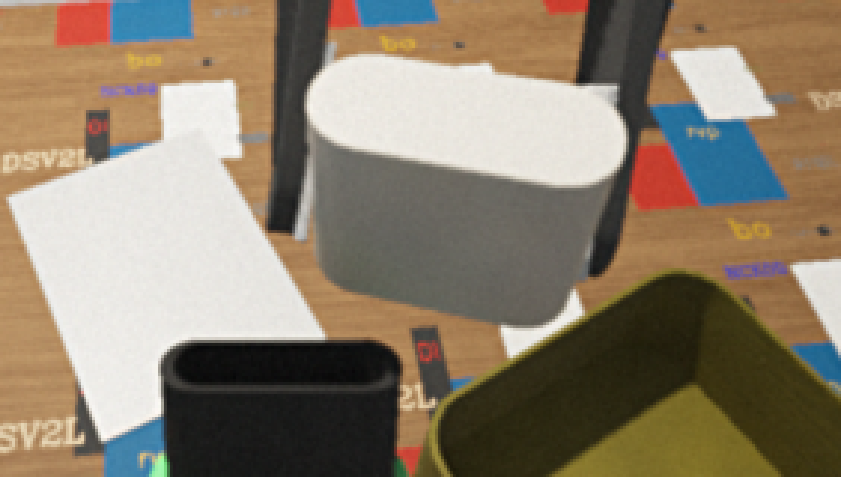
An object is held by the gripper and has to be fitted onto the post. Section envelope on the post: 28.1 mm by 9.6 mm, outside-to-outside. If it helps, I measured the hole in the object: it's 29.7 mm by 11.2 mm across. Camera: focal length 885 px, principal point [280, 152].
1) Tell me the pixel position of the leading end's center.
[439, 266]
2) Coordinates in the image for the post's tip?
[280, 362]
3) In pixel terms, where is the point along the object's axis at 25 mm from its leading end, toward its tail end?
[458, 137]
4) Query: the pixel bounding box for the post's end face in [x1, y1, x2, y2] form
[158, 338, 402, 390]
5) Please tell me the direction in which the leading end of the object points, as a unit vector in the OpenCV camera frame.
[0.06, 0.64, 0.76]
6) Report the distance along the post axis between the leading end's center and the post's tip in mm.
5 mm
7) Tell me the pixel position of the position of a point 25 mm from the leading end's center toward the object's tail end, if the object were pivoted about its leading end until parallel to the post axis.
[455, 80]
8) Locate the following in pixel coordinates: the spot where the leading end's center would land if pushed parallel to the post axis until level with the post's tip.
[437, 298]
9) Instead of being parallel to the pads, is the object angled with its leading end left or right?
Right
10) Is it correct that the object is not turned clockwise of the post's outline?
No
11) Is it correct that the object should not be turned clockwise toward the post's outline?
Yes
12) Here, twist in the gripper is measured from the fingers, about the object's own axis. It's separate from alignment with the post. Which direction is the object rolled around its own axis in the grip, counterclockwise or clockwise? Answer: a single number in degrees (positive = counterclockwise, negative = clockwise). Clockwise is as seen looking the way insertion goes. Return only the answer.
-12
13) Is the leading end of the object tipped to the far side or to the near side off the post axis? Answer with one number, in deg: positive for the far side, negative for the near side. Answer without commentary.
26
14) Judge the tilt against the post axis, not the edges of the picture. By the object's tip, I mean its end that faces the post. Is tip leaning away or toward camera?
away
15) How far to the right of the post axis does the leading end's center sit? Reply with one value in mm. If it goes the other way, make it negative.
19
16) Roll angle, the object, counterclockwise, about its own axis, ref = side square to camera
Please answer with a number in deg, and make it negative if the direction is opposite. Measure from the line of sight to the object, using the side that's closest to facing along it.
-3
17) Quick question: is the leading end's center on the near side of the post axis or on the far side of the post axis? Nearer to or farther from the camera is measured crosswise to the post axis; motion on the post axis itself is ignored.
Far side
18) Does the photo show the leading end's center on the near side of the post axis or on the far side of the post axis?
Far side
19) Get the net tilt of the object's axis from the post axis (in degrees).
26°
